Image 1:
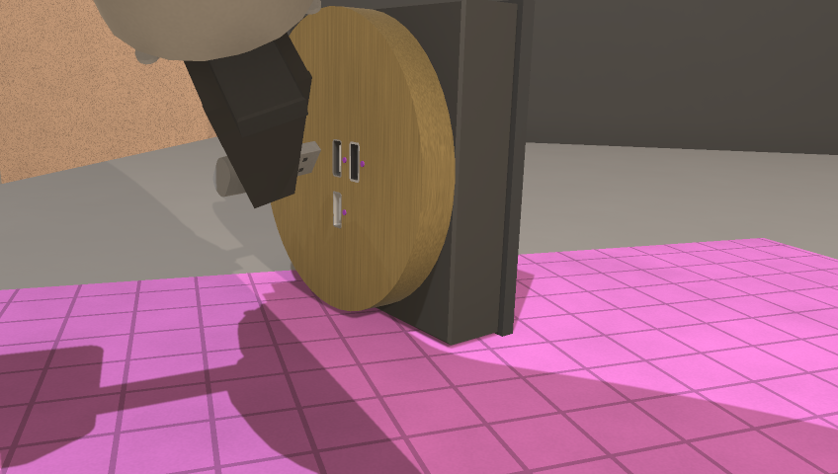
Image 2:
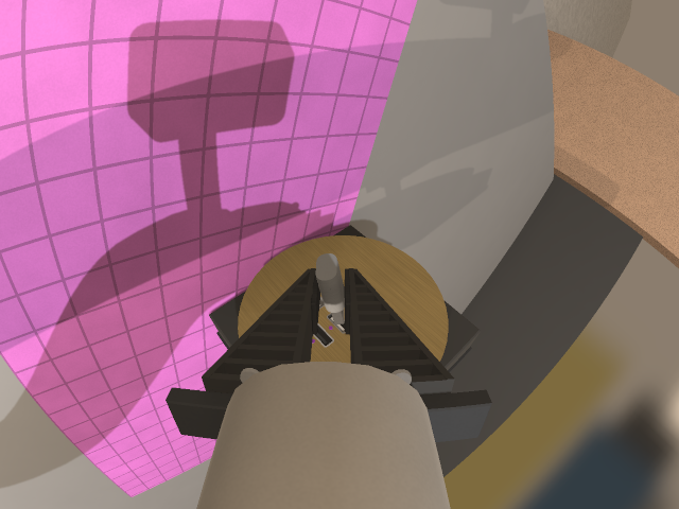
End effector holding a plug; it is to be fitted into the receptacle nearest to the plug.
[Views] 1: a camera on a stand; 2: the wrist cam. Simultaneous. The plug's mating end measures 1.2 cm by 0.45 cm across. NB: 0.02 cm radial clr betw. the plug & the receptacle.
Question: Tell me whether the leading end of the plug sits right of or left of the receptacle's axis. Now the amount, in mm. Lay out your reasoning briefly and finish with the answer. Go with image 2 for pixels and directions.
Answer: Tip at [339, 313], receptacle at [338, 322]
Gap along the axis ≈ 9.8 mm
Pushed straight in, it lands at [339, 323]
Its miss has a component of 0.8 px right
Scale that way ≈ 1.99 px/mm
Offset = 0.8 / 1.99 = 0.4 mm
Answer: Right, 0.4 mm

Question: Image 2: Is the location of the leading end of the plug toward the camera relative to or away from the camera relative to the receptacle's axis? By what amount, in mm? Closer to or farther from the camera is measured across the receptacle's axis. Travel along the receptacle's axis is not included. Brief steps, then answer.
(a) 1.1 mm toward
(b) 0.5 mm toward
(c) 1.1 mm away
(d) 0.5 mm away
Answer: Image 2: tip at [339, 313], receptacle at [338, 322]
Image 1: tip at [313, 156], receptacle at [337, 158]
Let g be the gap along the axis, d the offset away from image 2's camera, and s the offset to the right in image 2
s ≈ 0.4 mm
In image 2 it looks 3.9 mm out along the axis: 0.49 g + 0.87 d = 3.9
In image 1 it looks 8.2 mm out along the axis: 0.86 g + 0.39 d + 0.34 s = 8.2
Solving: g = 9.9 mm, d = -1.1 mm
Answer: a

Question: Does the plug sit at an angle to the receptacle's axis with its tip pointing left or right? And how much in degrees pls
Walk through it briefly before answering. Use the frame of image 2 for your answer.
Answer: Tip at [339, 313]
30 mm back along its center line: [328, 274]
If it were straight, that would be at [339, 276]
The difference has a component of 10.6 px left
At about 2.42 px/mm, that's 10.6 / 2.42 = 4.4 mm
Its tail end leans asin(4.4 / 30) = 8° that way, so its tip points right
Answer: Right, 8°

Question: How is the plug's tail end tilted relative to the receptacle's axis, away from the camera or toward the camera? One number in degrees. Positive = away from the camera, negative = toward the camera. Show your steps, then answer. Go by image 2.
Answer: Tip at [339, 313]
30 mm back along its center line: [328, 274]
If it were straight, that would be at [339, 276]
The difference has a component of 2.5 px away from the camera
At about 1.93 px/mm, that's 2.5 / 1.93 = 1.3 mm
Its tail end leans asin(1.3 / 30) = 2° that way, so its tip points toward the camera
Answer: 2

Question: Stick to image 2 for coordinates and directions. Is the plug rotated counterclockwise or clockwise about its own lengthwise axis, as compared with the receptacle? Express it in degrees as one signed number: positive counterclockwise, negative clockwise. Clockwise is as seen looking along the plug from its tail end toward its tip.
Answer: -41

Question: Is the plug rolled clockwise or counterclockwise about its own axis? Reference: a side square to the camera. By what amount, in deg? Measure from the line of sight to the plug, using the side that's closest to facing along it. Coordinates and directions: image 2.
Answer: Clockwise, 13°
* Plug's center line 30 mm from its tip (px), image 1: [236, 174]
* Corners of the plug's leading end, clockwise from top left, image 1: [315, 140], [321, 149], [311, 172], [305, 163]
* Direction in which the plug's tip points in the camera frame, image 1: [0.73, -0.26, 0.63]
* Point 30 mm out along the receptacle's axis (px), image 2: [338, 288]
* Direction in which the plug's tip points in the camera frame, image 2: [0.15, 0.67, 0.73]
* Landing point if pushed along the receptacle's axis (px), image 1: [337, 155]

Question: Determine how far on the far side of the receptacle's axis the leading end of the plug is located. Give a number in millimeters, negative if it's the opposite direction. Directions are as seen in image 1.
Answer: -0.5

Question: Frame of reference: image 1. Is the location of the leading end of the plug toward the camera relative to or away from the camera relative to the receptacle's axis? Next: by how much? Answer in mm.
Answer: Toward, 0.5 mm

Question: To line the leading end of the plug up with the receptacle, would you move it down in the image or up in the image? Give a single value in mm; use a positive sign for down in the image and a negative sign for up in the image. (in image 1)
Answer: 1.0

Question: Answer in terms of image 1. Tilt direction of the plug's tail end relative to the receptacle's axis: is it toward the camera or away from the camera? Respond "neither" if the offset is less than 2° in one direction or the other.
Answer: Toward

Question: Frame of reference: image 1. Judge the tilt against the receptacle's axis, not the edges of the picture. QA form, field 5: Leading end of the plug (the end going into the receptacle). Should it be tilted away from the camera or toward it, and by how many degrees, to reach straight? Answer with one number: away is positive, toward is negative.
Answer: -4°
